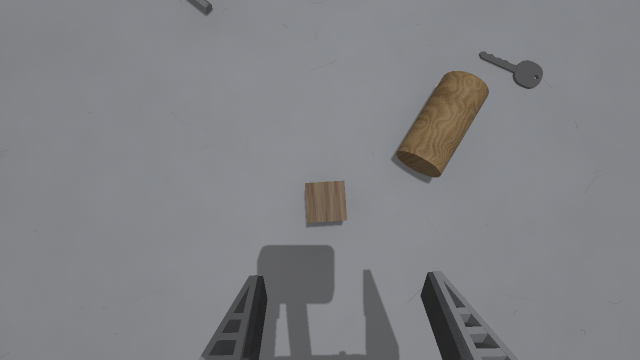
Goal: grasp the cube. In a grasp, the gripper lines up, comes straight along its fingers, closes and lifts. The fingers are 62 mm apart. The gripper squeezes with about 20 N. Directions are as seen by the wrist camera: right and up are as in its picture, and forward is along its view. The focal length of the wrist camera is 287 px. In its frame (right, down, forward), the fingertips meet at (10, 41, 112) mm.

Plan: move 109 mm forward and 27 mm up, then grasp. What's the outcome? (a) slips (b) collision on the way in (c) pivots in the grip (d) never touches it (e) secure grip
e
